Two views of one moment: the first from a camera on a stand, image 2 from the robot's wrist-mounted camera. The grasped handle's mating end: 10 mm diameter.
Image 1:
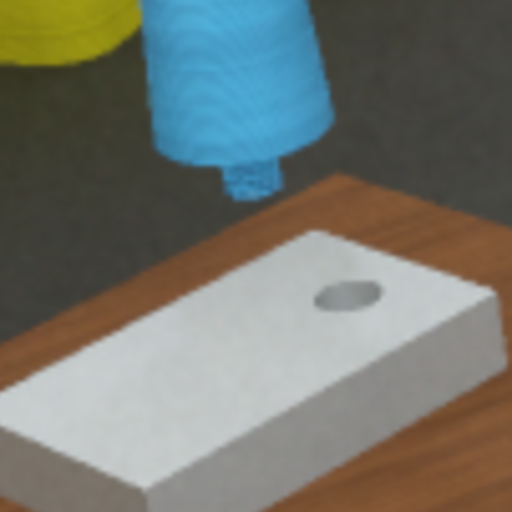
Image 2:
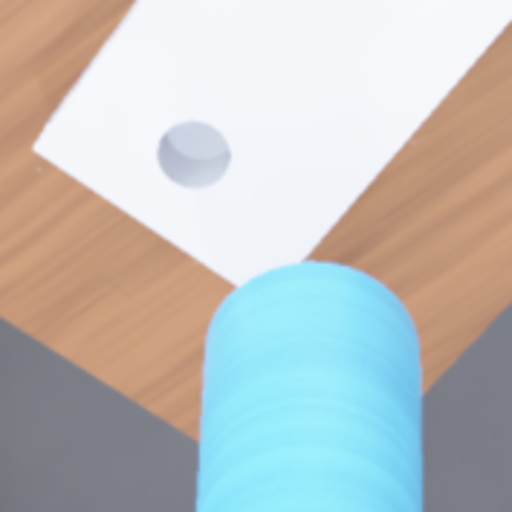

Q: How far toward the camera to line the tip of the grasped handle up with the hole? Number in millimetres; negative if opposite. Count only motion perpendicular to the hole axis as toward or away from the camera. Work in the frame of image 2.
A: +18
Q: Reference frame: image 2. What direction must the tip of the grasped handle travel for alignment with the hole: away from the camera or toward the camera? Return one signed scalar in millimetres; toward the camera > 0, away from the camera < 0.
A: +18
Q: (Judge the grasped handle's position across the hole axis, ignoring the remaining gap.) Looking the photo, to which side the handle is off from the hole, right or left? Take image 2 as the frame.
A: Right
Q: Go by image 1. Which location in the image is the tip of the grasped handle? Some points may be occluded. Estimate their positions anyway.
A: (254,187)
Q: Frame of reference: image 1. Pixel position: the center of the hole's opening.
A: (348,296)
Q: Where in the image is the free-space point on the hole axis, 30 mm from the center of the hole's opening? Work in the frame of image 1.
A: (321,128)
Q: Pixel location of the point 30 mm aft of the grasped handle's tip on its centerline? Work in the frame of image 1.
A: (226,22)
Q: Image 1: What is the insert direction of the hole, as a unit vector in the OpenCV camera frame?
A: [0.14, 0.92, 0.38]
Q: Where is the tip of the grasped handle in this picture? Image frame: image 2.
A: (313,314)
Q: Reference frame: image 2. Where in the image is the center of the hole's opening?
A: (193,155)
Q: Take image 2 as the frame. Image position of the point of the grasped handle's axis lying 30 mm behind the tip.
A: (310,443)
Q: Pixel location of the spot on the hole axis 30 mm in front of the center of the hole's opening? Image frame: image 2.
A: (168,250)
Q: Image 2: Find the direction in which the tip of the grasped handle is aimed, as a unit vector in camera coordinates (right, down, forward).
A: [0.03, -0.34, 0.94]
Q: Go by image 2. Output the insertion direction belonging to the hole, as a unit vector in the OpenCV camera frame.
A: [0.03, -0.34, 0.94]
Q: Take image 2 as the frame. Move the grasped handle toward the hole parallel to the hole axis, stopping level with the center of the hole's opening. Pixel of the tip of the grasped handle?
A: (313,278)
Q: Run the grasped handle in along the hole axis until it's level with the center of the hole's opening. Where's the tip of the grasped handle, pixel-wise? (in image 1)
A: (263,243)
